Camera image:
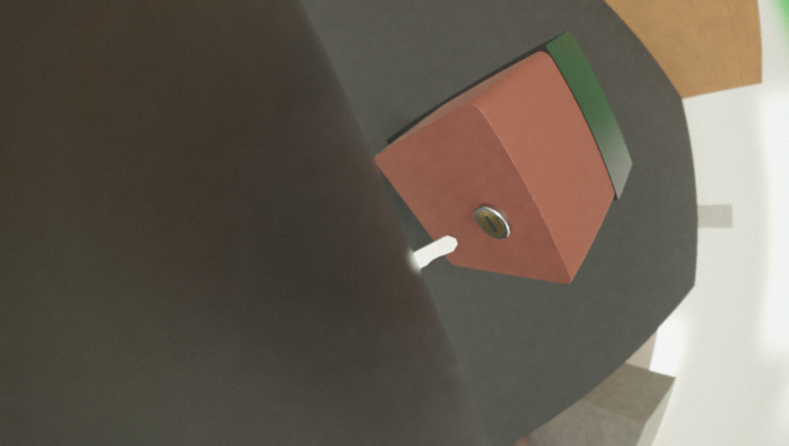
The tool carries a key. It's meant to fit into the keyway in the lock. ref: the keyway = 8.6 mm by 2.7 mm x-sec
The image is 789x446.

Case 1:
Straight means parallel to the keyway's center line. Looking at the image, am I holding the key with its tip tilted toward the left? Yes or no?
No

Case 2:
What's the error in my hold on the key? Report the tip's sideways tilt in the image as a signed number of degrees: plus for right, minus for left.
17.3°

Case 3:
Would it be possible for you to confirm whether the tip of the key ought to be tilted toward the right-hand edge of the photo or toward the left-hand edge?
It ought to be tilted toward the left-hand edge.

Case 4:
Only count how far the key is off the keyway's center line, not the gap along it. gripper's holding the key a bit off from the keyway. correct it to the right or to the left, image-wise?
to the right

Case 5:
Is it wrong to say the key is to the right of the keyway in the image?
Yes

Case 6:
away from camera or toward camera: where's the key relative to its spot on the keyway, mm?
away from camera, 12.9 mm

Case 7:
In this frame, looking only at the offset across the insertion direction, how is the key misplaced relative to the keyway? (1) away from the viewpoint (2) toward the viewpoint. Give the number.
1
